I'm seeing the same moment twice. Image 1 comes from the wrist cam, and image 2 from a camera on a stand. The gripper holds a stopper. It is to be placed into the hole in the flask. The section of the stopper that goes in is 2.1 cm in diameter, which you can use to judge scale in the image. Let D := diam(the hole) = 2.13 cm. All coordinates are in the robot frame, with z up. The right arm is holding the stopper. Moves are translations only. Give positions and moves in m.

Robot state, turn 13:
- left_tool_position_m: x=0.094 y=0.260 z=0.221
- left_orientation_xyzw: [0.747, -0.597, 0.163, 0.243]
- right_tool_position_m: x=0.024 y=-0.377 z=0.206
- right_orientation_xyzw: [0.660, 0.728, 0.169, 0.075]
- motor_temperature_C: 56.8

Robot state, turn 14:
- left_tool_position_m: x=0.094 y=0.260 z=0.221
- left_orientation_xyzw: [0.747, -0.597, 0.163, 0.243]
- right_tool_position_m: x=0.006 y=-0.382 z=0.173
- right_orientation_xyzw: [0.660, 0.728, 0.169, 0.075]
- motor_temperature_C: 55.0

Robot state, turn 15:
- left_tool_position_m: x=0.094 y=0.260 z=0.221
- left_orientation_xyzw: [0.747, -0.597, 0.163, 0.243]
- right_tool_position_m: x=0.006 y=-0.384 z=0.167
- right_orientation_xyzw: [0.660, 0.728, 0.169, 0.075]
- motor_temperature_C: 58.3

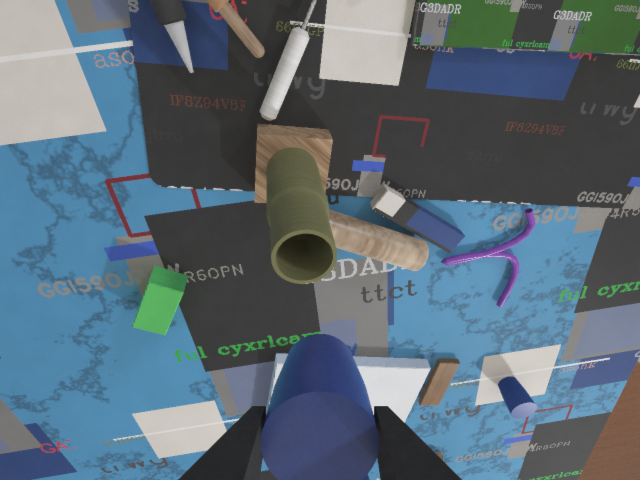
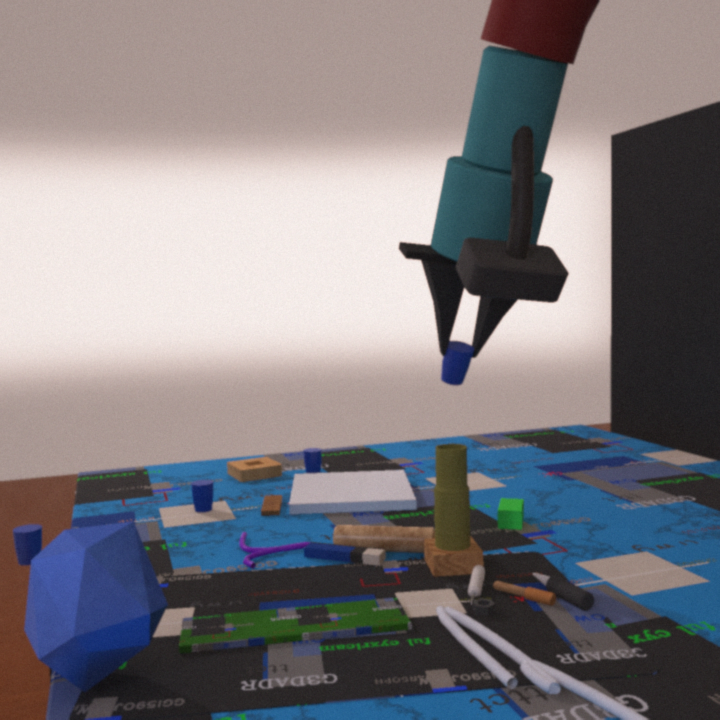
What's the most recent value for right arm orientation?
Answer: [0.660, 0.728, 0.169, 0.075]
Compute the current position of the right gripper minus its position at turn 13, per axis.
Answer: x=-0.018 y=-0.007 z=-0.039
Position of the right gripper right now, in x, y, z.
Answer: x=0.006 y=-0.384 z=0.167
